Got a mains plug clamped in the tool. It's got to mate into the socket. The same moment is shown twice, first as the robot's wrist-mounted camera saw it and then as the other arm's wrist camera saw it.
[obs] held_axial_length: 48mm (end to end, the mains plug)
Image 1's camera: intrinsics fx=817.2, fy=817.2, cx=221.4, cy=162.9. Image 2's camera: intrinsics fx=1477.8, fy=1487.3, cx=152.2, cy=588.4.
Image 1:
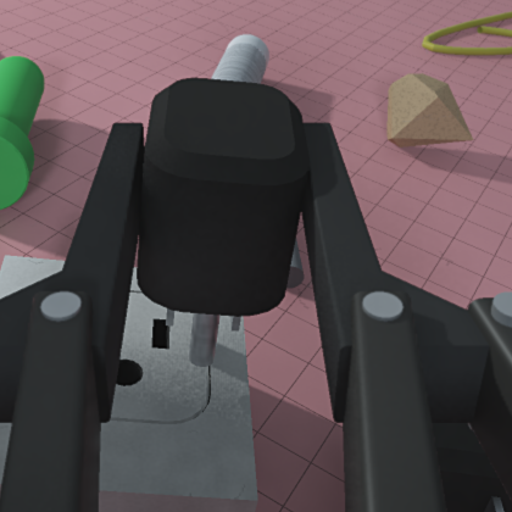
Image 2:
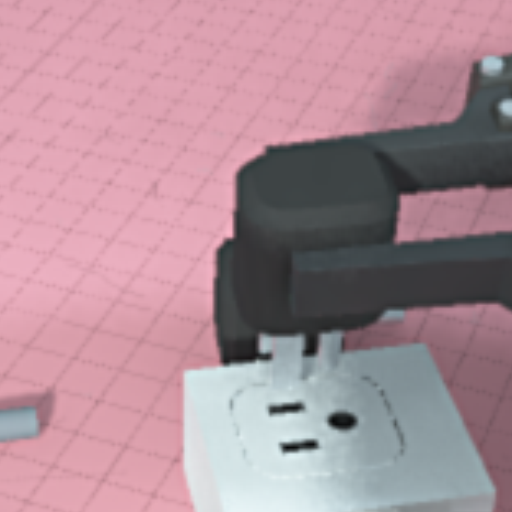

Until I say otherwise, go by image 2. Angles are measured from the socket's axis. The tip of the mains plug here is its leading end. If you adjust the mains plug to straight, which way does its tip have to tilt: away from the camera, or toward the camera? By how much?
Toward the camera, 2 degrees
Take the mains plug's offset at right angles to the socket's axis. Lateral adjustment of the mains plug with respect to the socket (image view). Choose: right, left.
Right
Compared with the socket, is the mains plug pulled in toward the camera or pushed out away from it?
Pushed out
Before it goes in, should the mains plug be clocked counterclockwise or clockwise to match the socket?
counterclockwise
